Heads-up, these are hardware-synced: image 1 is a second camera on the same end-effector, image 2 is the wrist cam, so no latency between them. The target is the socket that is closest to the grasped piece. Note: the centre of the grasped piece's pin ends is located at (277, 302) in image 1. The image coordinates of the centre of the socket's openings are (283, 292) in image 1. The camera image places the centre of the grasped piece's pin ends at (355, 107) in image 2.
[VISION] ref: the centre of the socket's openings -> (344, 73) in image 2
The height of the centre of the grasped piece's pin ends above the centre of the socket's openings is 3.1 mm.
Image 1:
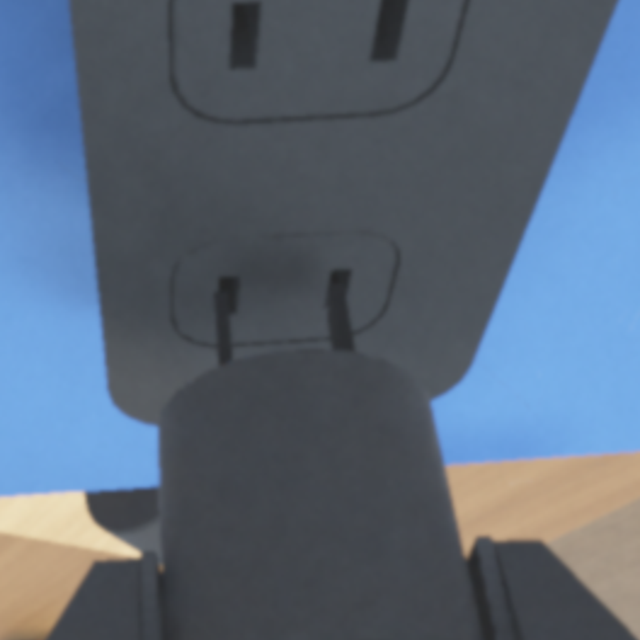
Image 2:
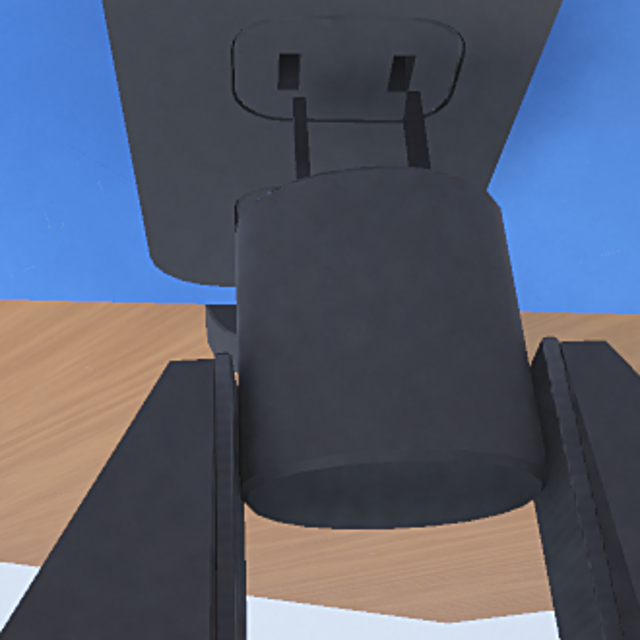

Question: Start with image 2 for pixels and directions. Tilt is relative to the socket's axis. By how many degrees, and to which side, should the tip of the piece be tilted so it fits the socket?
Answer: 2° to the right

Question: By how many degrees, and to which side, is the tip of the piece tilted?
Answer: 2° to the left

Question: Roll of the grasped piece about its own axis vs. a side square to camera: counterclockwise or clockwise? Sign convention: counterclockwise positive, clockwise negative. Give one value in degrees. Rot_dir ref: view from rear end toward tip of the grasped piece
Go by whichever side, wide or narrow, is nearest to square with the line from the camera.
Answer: -5

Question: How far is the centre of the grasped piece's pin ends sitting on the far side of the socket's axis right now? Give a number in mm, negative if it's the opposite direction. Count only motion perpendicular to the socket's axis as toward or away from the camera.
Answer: 2.5

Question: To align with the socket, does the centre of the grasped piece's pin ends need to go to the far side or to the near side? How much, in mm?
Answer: near side, 2.5 mm

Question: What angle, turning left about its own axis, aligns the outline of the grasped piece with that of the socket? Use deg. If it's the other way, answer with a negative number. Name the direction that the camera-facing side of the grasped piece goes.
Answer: -3

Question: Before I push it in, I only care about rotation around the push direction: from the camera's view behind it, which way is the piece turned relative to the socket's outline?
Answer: Counterclockwise
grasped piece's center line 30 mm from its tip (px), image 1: (309, 558)
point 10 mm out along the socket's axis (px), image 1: (296, 364)
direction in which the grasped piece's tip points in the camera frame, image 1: [-0.03, -0.78, 0.62]
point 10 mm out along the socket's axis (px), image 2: (347, 148)
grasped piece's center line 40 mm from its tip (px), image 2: (390, 472)
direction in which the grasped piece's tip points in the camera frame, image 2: [-0.02, -0.82, 0.57]
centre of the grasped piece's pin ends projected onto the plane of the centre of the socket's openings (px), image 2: (354, 85)
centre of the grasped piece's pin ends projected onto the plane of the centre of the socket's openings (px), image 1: (273, 280)

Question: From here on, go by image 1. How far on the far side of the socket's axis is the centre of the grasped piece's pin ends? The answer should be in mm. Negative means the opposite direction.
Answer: -2.5

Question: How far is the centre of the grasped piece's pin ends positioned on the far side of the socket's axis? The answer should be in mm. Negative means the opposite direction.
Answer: -2.5
